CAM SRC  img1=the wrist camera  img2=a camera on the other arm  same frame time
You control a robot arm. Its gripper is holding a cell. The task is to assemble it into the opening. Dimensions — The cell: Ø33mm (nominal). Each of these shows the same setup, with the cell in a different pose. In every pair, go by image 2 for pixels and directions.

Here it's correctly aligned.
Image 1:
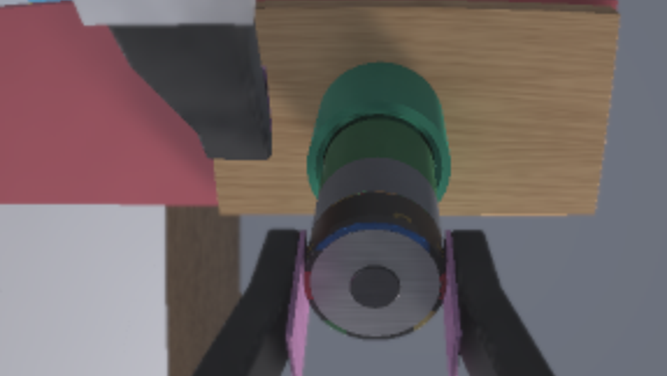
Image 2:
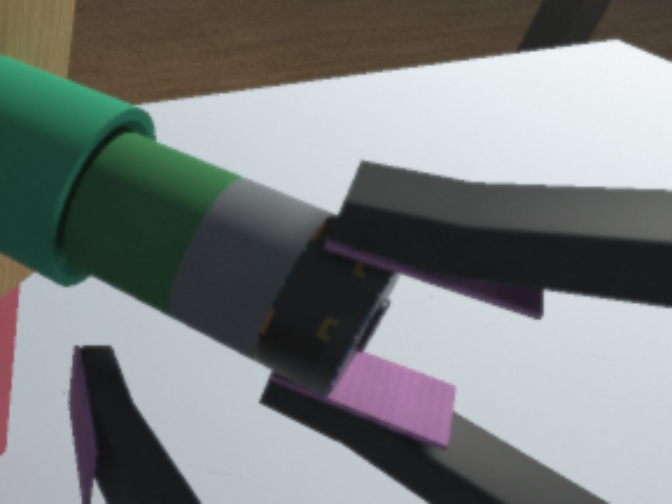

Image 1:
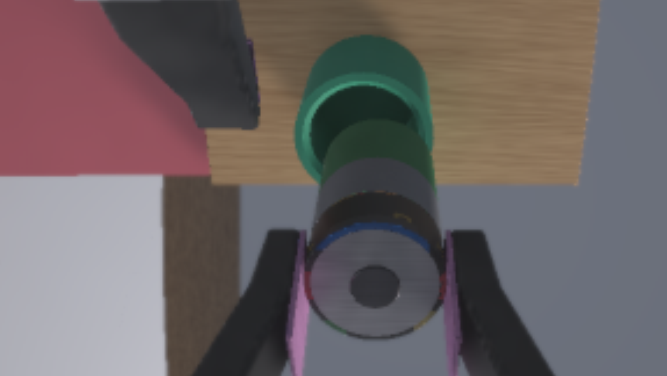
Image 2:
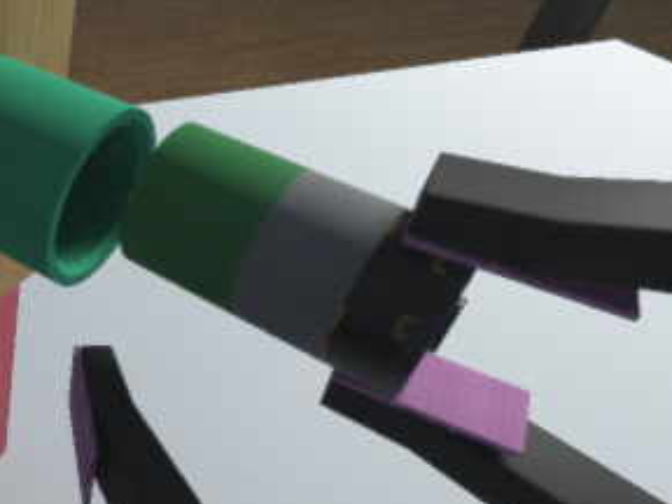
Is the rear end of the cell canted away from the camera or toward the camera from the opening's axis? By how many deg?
2 deg toward
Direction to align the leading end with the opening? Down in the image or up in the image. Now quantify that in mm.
6.8 mm down
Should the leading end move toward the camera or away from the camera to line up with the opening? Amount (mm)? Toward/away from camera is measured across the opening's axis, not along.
1.4 mm toward
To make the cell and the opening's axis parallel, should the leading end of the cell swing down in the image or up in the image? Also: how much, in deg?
1 deg down
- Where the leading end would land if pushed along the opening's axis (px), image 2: (119, 174)

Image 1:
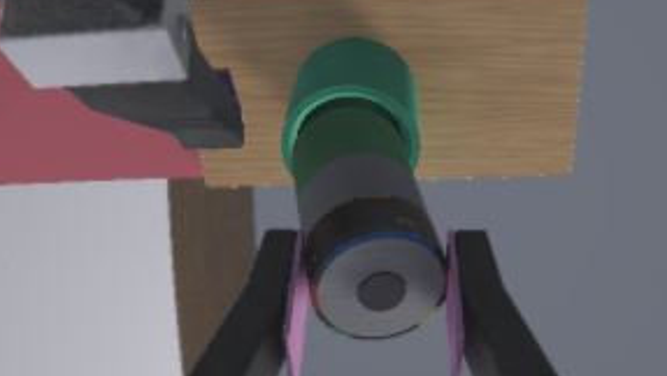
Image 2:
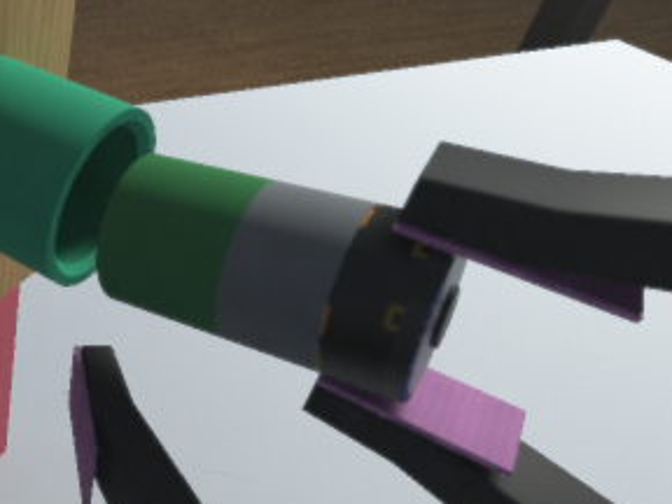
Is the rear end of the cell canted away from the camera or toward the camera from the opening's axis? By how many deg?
6 deg toward
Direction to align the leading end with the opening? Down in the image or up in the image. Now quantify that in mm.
2.4 mm up
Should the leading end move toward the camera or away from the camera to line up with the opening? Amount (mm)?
2.6 mm away
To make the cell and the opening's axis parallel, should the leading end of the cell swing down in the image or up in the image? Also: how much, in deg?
8 deg up
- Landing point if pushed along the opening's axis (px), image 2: (95, 208)

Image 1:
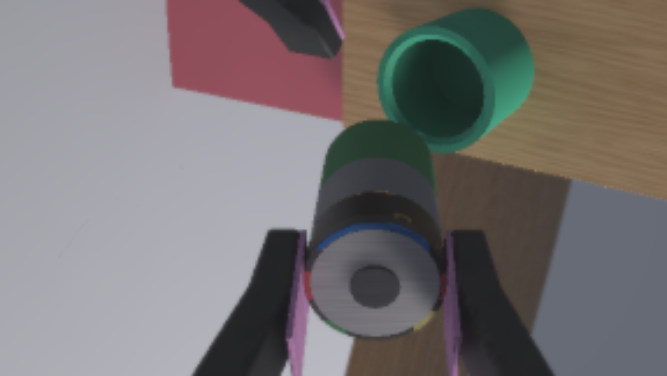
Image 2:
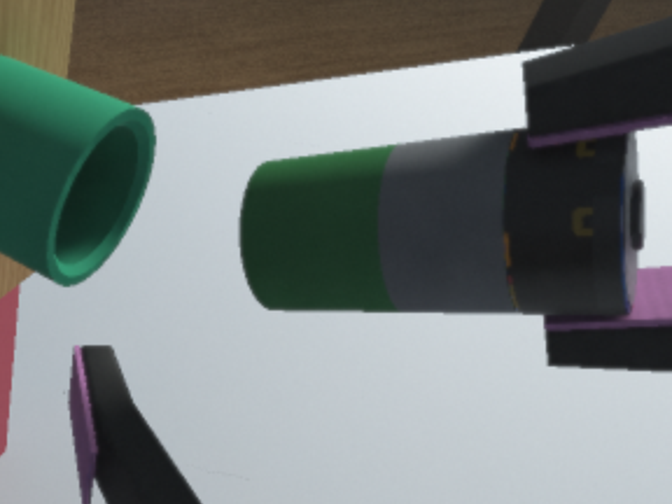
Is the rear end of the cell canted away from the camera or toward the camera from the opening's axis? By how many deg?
16 deg toward
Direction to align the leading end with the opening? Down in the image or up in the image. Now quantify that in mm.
8.1 mm down
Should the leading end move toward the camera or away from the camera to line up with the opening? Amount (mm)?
13.1 mm toward
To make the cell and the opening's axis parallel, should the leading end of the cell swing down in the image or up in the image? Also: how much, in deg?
25 deg up
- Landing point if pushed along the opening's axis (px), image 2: (139, 178)

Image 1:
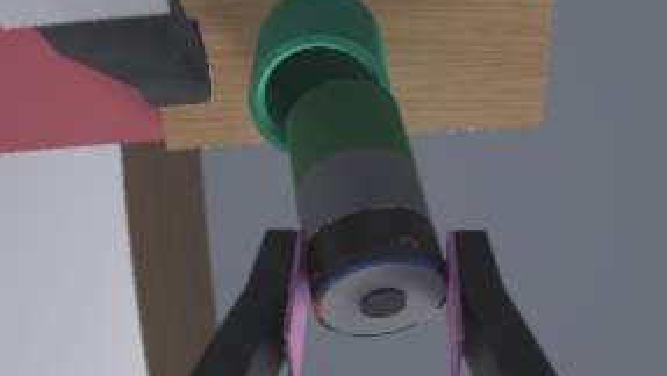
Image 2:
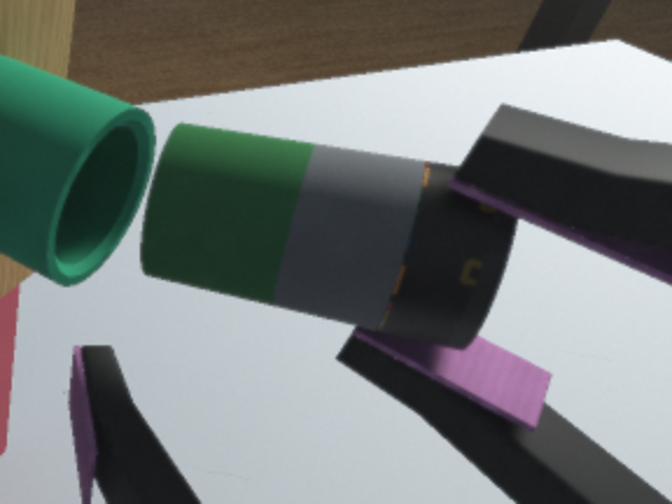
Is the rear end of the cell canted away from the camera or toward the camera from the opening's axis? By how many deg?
7 deg away
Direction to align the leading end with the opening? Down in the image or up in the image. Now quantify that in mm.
5.4 mm down
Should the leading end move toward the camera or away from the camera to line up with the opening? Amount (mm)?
4.2 mm away
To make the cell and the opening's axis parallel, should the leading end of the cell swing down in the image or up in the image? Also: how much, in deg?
13 deg up
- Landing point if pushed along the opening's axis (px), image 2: (108, 176)
